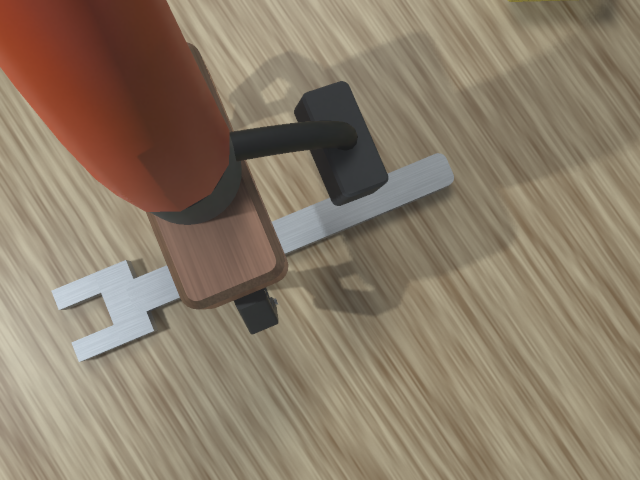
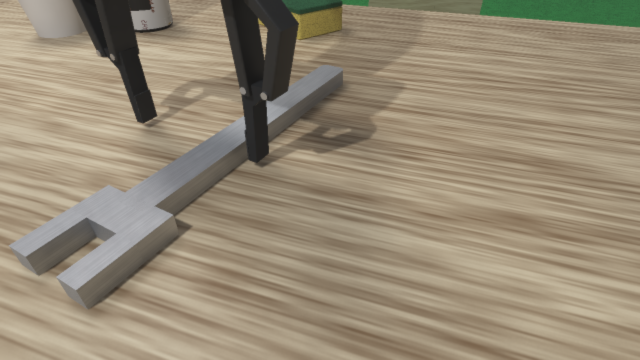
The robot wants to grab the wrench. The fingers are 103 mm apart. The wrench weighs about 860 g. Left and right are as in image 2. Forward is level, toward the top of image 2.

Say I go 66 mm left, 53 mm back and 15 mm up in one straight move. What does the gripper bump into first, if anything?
The wrench
